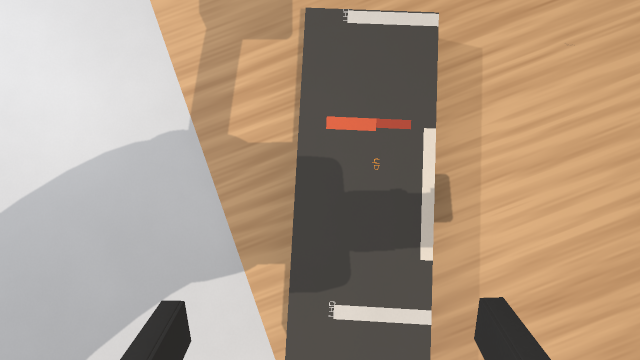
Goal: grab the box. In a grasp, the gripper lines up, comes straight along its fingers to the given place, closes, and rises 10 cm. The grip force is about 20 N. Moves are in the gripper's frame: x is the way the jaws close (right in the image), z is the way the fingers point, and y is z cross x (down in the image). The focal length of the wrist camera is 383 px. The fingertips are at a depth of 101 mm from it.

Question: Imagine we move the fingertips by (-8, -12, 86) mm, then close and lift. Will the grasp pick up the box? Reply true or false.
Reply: false

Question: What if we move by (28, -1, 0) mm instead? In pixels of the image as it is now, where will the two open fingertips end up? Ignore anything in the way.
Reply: (294, 316) and (587, 313)

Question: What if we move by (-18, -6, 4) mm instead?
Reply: (124, 295) and (406, 292)

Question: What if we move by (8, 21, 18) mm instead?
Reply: (239, 335) and (473, 333)

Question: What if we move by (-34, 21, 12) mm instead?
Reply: (103, 350) and (344, 349)
